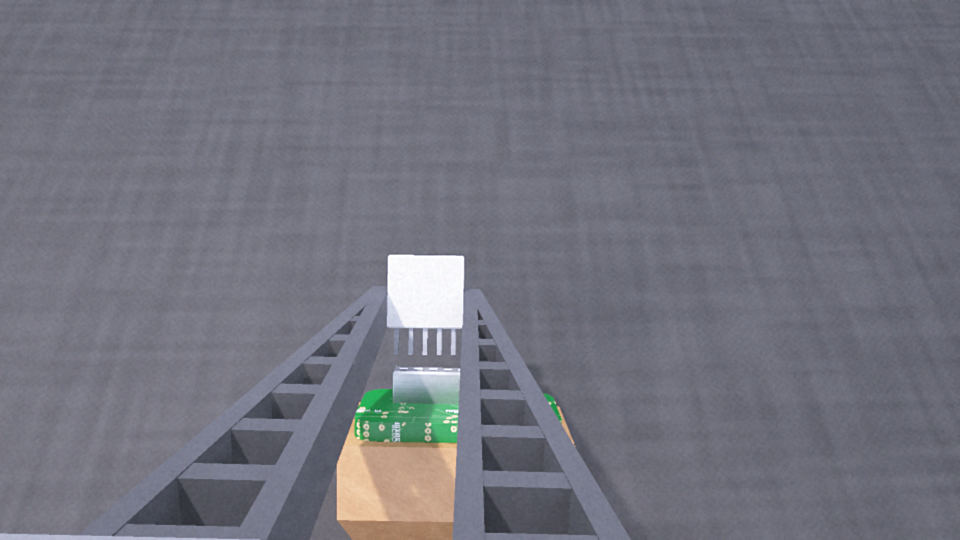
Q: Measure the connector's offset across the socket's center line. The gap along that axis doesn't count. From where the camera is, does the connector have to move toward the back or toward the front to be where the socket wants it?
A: front
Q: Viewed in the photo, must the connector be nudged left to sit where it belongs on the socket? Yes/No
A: No
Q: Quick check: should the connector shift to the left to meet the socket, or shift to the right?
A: It should shift to the right.
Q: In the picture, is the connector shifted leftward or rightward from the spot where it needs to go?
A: It's shifted leftward.
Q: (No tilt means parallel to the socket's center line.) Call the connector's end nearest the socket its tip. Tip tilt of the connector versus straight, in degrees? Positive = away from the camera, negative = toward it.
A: -13.3°
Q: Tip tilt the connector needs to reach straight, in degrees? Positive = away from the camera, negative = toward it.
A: +13.3°
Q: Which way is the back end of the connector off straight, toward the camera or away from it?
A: Away from the camera, by 13.3°.
